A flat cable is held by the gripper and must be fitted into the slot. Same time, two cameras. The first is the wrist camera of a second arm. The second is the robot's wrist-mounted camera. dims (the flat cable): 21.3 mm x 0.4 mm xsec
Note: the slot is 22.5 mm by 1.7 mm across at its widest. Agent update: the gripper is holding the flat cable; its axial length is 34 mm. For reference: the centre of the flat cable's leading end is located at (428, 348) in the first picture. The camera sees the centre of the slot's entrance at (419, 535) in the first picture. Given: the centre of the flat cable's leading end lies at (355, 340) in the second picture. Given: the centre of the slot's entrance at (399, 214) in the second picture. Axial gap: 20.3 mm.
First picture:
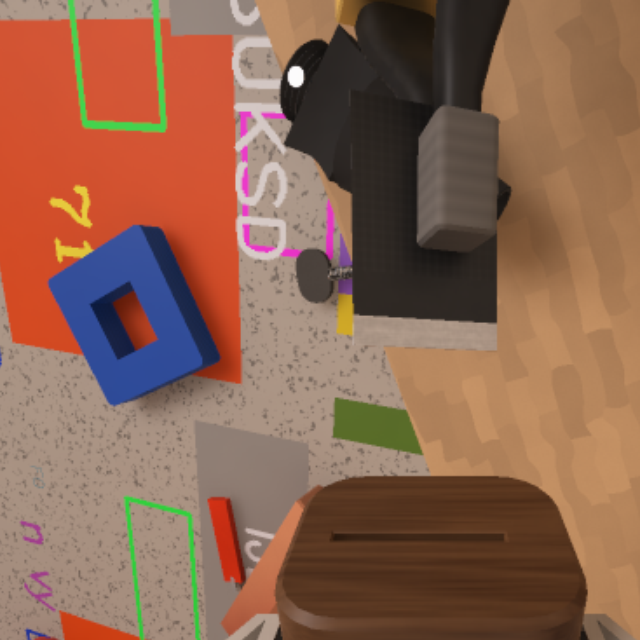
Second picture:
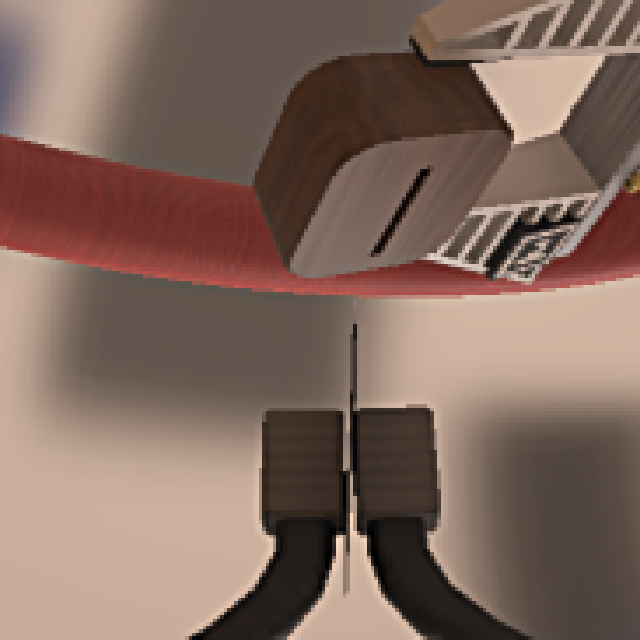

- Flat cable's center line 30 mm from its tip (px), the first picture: (426, 131)
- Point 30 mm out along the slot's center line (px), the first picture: (416, 302)
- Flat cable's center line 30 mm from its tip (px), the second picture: (346, 545)
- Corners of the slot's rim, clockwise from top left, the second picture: (421, 169), (431, 168), (380, 253), (370, 255)
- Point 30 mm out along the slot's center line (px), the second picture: (485, 377)
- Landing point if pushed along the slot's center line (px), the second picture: (303, 223)
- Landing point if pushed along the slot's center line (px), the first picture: (428, 473)

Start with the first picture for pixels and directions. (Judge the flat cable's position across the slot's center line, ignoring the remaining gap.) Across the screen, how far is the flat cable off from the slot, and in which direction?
1.4 mm to the right

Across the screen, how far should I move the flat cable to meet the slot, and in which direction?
1.4 mm to the left

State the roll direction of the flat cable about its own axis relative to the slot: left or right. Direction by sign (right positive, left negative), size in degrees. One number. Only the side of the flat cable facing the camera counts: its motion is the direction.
+19

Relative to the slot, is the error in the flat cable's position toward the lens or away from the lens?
Away from the lens

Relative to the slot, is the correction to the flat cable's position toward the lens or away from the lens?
Toward the lens

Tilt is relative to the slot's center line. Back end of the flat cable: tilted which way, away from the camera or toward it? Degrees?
Away from the camera, 25°
